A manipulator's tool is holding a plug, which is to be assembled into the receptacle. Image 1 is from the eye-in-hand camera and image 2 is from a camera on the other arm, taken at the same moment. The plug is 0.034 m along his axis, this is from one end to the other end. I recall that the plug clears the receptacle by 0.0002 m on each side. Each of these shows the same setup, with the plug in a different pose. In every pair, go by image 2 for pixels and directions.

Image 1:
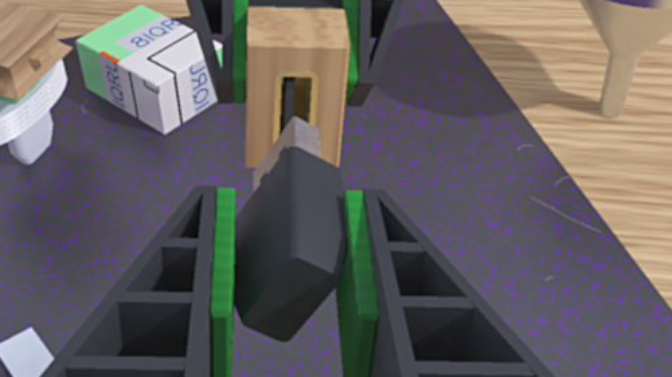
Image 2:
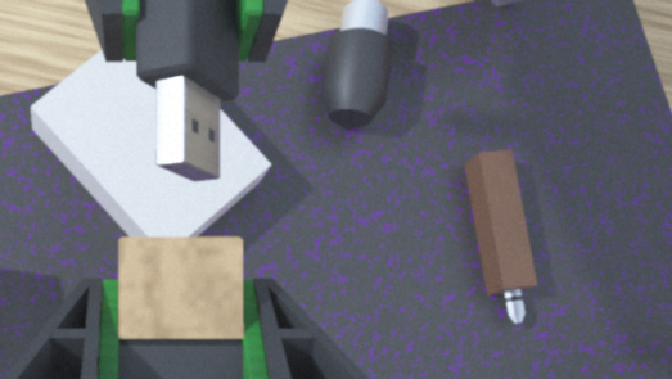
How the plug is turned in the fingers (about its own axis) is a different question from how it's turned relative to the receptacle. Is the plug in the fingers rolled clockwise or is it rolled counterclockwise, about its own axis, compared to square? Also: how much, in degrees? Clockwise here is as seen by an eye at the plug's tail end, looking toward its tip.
Clockwise, 29.5°

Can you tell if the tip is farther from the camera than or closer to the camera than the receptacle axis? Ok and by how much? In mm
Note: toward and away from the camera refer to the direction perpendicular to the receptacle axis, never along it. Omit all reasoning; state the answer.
Farther, 1 mm

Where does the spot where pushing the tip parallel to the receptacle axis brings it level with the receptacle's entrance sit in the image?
(189, 250)

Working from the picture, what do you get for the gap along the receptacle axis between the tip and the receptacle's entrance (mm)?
11 mm

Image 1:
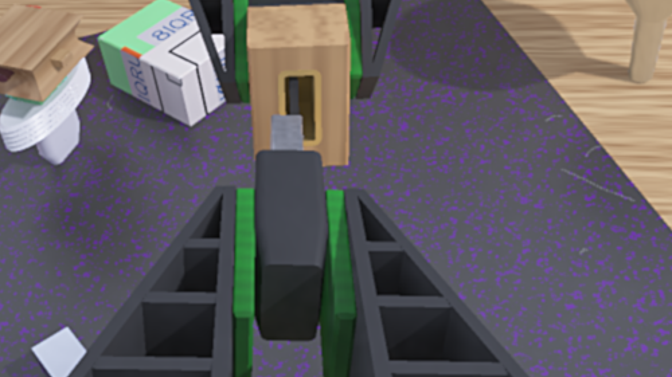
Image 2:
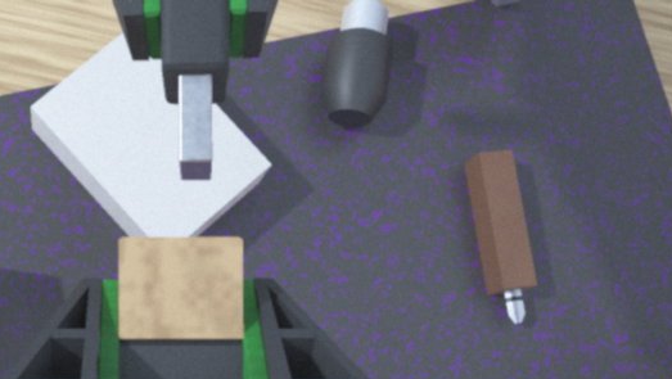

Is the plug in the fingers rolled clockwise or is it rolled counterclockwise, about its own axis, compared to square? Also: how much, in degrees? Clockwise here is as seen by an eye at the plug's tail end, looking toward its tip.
0.0°

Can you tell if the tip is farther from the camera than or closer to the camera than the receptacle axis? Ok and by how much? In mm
0 mm

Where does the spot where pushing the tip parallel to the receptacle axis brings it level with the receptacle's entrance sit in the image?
(196, 249)

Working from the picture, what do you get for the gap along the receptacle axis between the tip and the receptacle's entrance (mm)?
11 mm

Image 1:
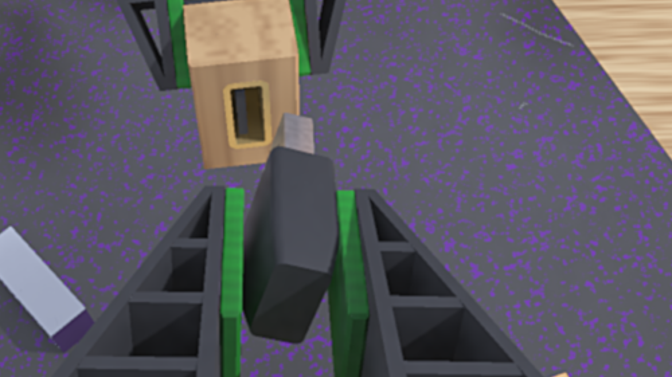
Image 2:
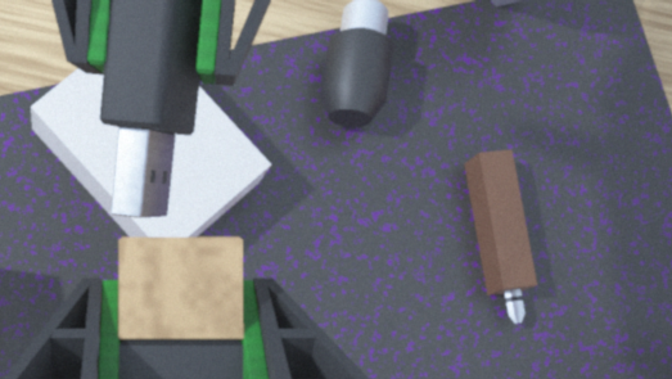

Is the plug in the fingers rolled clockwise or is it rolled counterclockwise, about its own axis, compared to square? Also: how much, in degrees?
Clockwise, 14.6°

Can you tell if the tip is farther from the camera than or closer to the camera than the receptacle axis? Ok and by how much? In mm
Farther, 2 mm

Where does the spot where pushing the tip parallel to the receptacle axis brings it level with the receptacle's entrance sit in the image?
(140, 252)

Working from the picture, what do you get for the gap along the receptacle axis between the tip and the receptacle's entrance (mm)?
5 mm

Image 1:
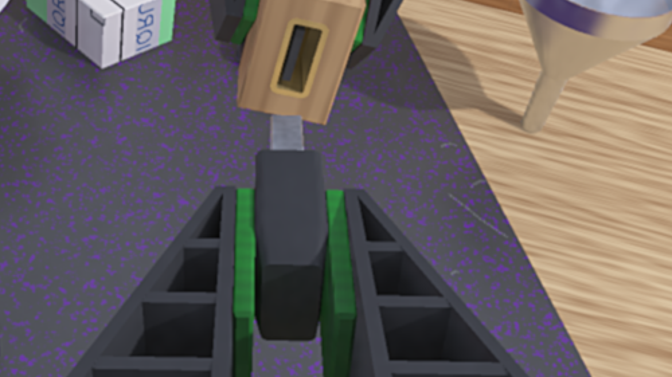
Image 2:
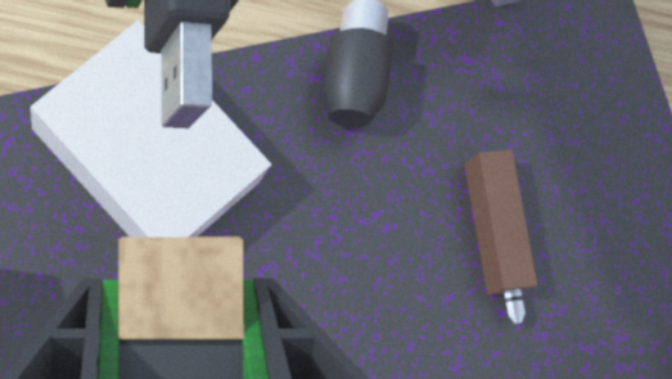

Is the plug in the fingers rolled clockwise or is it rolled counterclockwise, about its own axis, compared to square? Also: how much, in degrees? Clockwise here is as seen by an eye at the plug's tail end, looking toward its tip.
0.0°

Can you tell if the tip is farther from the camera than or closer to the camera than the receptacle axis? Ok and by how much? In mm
Farther, 4 mm

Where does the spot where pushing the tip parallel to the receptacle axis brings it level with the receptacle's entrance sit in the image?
(186, 254)

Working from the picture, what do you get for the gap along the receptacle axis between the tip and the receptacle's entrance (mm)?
20 mm
